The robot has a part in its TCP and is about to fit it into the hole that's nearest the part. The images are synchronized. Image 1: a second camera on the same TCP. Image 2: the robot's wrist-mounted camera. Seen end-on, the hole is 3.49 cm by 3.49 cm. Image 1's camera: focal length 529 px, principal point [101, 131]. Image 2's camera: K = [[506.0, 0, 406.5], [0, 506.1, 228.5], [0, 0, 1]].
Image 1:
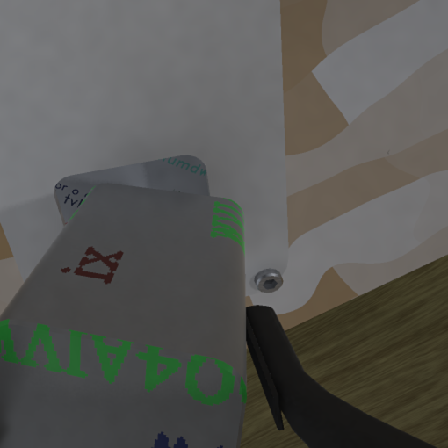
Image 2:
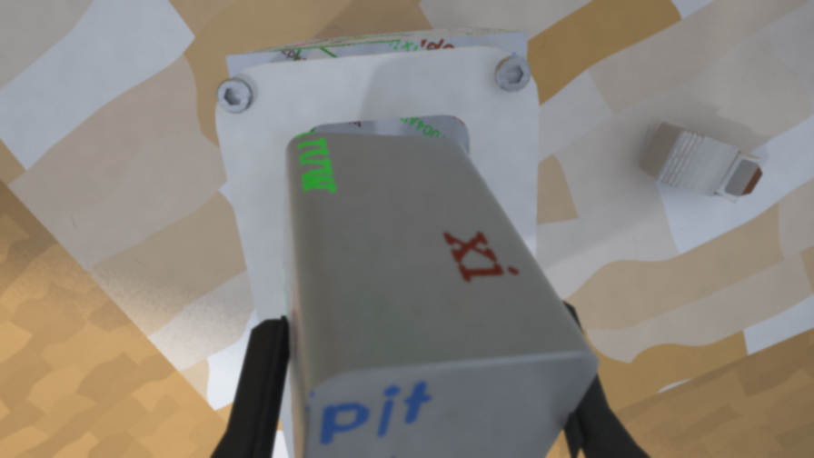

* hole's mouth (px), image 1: [138, 225]
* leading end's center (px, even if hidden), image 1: [159, 260]
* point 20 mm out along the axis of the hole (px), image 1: [146, 289]
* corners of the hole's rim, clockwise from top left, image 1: [48, 179], [204, 151], [219, 265], [83, 287]
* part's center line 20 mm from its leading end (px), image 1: [144, 313]
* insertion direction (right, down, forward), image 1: [-0.02, -0.51, 0.86]
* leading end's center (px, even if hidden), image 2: [370, 210]
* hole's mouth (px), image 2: [391, 199]
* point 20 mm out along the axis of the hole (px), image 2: [387, 235]
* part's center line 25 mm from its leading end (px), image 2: [397, 301]
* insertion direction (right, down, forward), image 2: [0.00, -0.38, 0.93]
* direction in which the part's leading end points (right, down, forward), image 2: [-0.23, -0.61, 0.76]
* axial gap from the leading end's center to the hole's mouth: 10.6 mm
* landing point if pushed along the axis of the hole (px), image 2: [374, 193]
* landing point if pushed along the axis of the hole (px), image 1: [154, 227]

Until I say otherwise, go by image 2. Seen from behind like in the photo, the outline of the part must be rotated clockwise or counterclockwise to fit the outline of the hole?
counterclockwise

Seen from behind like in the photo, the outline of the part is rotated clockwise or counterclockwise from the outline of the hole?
clockwise

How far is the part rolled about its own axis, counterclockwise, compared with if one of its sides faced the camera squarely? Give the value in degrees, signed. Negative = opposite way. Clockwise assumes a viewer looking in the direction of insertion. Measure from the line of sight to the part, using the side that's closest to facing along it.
-20.2

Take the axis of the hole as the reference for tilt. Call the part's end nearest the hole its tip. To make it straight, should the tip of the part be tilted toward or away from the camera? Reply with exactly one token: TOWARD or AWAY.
AWAY

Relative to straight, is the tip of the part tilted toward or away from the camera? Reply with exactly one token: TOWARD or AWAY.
TOWARD

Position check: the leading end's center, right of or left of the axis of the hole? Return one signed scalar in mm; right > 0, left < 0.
-3.9

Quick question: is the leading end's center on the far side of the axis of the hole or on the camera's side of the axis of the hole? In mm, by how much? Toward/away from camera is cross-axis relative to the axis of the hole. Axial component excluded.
0.9 mm to the camera's side

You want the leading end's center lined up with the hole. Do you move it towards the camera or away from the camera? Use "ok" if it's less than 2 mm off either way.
ok

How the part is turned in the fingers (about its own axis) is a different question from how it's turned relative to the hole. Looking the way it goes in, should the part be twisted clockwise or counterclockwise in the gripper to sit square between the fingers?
It should be twisted counterclockwise in the gripper.

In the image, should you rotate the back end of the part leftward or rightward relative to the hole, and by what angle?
Leftward, 15.5°

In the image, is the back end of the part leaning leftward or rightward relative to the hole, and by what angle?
Rightward, 15.5°
